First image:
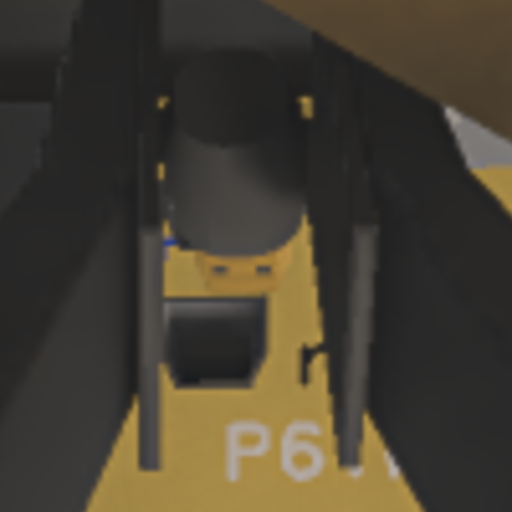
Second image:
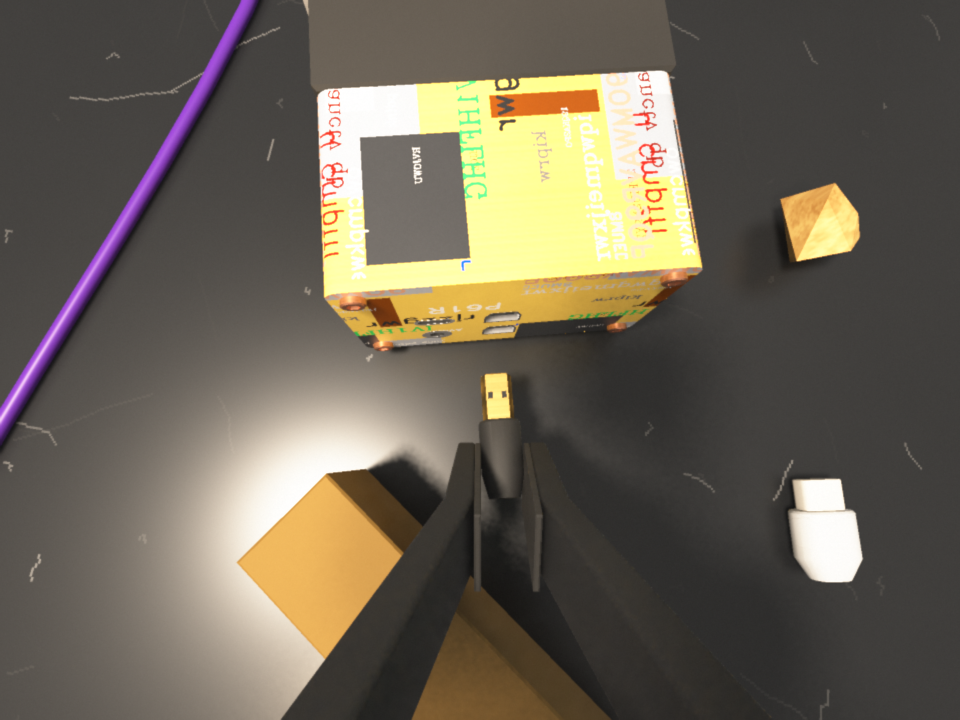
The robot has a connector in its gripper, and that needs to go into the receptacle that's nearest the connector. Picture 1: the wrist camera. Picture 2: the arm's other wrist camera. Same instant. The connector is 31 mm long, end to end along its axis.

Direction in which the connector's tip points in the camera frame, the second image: [-0.07, -0.96, 0.28]
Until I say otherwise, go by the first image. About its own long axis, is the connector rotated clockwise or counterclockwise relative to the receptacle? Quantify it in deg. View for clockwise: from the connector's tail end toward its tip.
Counterclockwise, 2°
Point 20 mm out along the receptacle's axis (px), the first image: (198, 245)
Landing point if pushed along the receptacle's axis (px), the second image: (490, 319)
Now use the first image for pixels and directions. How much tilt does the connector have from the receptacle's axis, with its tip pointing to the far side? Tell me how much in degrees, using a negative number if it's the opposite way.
6
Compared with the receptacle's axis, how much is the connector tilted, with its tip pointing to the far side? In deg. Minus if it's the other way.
6
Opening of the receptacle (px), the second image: (502, 316)
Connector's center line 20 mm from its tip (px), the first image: (235, 159)
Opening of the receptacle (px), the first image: (214, 342)
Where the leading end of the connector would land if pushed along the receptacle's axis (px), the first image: (251, 327)
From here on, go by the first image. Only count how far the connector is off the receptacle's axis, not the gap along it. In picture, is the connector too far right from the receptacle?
Yes
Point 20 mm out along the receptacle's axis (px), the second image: (510, 390)
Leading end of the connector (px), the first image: (242, 252)
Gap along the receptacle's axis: 1.57 cm
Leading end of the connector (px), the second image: (495, 376)
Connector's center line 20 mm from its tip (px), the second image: (501, 452)
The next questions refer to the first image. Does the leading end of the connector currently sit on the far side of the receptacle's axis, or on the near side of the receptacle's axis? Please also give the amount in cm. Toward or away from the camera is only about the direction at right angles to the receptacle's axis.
Far side, 0.10 cm
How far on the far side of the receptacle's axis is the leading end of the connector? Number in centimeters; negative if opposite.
0.10
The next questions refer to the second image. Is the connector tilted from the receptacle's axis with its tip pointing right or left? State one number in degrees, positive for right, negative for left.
1
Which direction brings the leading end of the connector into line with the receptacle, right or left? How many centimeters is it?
Right, 0.35 cm
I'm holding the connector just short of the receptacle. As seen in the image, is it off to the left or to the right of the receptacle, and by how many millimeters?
To the left, 3.5 mm
